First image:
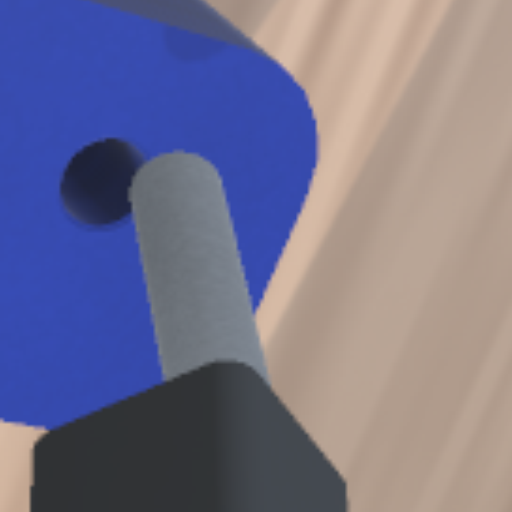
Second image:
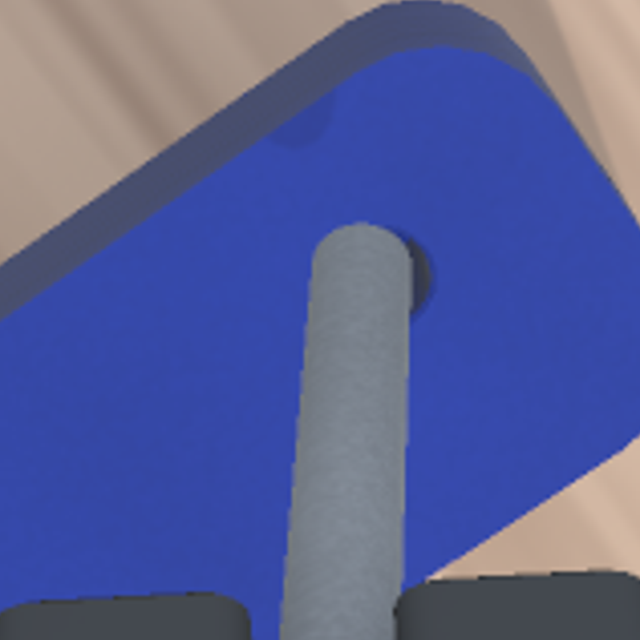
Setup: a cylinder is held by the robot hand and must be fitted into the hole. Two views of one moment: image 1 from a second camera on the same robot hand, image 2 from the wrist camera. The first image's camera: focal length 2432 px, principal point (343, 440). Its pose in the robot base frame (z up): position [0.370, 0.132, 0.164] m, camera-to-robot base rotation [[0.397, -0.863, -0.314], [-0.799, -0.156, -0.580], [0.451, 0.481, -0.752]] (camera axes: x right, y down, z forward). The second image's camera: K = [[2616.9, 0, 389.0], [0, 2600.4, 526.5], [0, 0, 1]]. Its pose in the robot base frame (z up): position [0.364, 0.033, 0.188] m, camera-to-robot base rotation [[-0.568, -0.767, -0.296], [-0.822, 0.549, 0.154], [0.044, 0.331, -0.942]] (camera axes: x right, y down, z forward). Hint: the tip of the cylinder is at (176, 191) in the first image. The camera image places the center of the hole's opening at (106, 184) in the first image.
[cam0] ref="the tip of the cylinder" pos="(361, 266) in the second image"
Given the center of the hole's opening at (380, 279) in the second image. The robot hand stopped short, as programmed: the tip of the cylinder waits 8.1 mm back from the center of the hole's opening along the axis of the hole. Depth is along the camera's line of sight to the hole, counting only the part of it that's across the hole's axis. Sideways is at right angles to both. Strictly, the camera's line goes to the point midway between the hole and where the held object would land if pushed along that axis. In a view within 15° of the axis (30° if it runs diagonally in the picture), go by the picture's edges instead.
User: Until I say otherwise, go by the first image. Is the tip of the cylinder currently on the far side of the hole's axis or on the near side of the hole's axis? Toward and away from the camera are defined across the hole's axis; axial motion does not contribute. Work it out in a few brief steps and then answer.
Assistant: The first image: tip at (176, 191), hole at (106, 184)
The second image: tip at (361, 266), hole at (380, 279)
Let g be the gap along the axis, d the offset away from the first image's camera, and s the offset to the right in the first image
s ≈ 3.0 mm
In the first image it looks 3.5 mm out along the axis: 0.55 g + 0.84 d - 0.01 s = 3.5
In the second image it looks -1.0 mm across the axis (right is positive): 1.0 d + 0.03 s = -1.0
Solving: g = 8.1 mm, d = -1.1 mm
Answer: Near side
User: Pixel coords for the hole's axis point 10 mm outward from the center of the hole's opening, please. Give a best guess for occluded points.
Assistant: (164, 245)
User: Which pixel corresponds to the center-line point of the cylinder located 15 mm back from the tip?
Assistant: (203, 319)
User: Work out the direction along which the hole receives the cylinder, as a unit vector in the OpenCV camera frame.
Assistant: [-0.45, -0.48, 0.75]
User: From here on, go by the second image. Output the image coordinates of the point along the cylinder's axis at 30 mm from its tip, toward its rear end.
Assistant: (344, 562)
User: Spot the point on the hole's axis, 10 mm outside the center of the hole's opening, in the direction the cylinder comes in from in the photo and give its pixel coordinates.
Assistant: (387, 318)
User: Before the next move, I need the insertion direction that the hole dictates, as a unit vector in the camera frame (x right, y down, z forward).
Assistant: [-0.04, -0.33, 0.94]
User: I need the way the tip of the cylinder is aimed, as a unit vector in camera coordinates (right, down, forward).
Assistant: [0.02, -0.60, 0.80]
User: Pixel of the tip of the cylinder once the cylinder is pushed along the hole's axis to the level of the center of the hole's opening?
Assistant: (357, 237)
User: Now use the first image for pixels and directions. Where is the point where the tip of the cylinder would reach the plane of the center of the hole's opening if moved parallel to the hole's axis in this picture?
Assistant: (128, 144)
